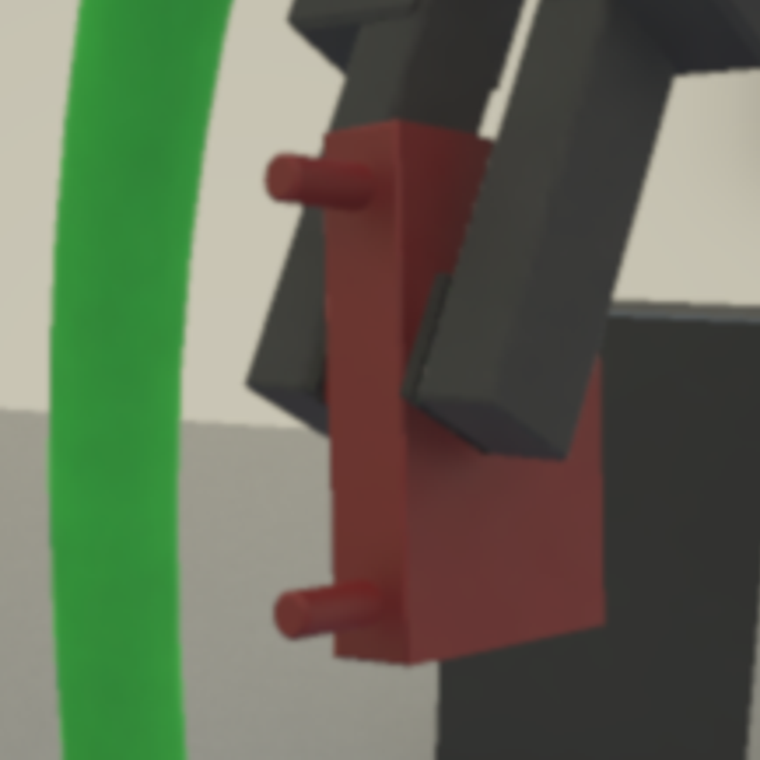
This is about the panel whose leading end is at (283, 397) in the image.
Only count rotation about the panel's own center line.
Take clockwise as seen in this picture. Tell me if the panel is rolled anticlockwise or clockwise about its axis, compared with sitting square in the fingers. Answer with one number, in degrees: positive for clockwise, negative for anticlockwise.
-4
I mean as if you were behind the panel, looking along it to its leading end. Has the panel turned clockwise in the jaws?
Yes
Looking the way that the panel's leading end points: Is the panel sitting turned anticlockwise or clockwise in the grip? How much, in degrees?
Clockwise, 4°
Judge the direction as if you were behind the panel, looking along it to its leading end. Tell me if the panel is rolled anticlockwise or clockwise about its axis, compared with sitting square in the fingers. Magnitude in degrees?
Clockwise, 4°
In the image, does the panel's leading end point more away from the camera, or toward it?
Toward
